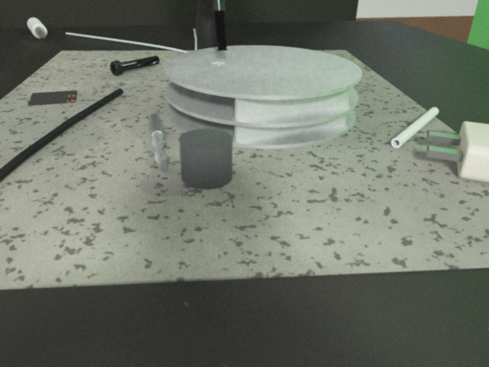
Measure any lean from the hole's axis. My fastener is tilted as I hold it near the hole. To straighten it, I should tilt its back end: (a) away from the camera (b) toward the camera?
b
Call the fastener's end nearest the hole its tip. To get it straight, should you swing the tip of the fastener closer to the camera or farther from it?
farther
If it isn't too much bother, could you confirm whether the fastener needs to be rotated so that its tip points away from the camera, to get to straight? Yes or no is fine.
Yes
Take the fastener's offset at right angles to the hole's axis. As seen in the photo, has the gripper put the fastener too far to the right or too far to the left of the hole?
It has put it too far to the right.
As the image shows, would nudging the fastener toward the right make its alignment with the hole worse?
Yes
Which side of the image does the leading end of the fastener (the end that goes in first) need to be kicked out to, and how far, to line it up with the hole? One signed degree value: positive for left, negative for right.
4°
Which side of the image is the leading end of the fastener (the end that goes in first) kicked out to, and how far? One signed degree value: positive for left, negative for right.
-4°
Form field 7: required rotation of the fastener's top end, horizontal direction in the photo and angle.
Right, 4°
